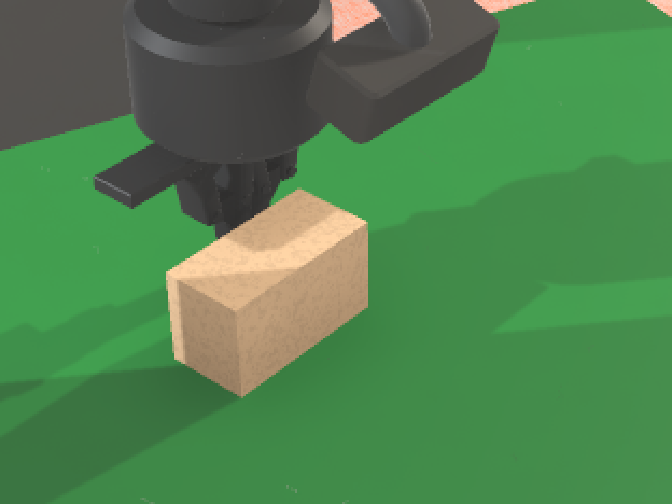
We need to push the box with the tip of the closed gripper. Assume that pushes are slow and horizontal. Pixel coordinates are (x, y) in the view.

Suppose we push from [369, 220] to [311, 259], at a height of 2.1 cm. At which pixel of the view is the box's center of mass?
[271, 290]

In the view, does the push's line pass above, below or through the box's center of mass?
Through it

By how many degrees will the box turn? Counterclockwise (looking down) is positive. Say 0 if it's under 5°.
0
